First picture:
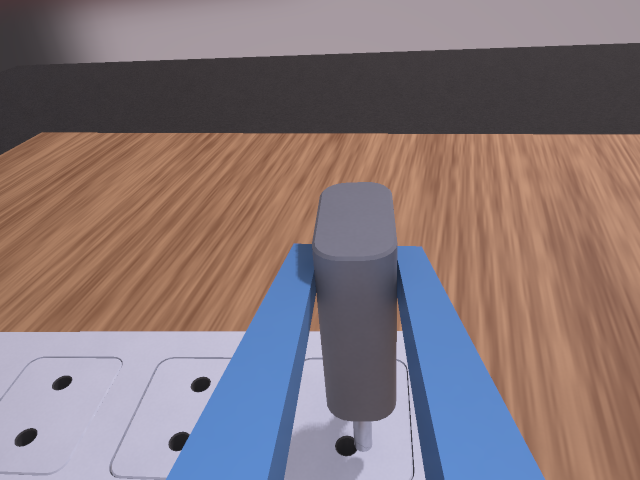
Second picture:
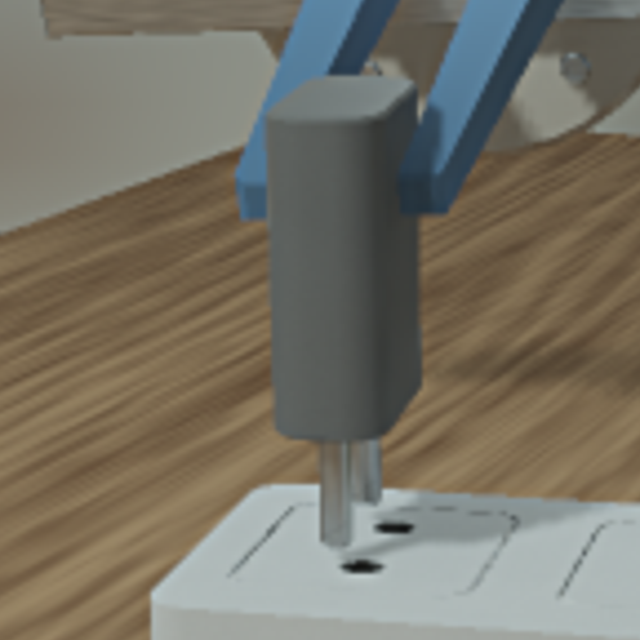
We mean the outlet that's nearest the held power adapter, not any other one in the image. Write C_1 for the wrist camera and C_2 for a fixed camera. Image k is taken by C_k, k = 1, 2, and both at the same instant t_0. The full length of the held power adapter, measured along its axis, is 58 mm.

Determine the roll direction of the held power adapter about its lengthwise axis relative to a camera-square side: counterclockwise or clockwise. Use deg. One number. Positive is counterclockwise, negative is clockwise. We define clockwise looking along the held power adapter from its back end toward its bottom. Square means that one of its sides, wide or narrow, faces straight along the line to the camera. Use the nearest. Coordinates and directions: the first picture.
-2
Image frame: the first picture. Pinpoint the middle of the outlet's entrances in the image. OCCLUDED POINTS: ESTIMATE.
(348, 414)
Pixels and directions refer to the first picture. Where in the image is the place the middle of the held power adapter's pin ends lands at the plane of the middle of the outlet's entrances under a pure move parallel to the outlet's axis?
(363, 420)
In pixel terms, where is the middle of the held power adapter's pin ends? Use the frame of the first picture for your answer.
(363, 413)
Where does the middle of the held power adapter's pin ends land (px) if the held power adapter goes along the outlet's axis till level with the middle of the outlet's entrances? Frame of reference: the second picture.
(352, 541)
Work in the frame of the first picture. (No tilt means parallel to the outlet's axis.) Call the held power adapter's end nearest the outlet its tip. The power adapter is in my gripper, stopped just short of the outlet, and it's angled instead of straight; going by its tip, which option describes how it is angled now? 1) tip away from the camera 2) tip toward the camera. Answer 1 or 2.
2
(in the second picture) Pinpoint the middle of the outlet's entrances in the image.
(378, 547)
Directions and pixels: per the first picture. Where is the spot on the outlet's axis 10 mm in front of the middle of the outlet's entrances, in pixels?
(346, 388)
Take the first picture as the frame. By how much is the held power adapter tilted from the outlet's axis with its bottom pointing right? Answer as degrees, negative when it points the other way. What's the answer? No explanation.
-1
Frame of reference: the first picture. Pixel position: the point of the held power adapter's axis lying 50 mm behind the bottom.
(356, 250)
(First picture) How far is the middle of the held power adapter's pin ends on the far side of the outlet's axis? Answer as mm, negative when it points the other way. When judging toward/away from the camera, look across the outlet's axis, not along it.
-2
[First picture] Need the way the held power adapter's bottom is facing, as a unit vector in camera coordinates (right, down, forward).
[0.07, 0.86, 0.51]
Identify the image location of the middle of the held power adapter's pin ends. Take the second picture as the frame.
(352, 522)
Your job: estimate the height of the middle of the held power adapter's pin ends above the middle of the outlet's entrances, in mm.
3 mm
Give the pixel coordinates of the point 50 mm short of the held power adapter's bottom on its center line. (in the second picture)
(344, 159)
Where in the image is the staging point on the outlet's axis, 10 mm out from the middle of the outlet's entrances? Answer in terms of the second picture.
(378, 475)
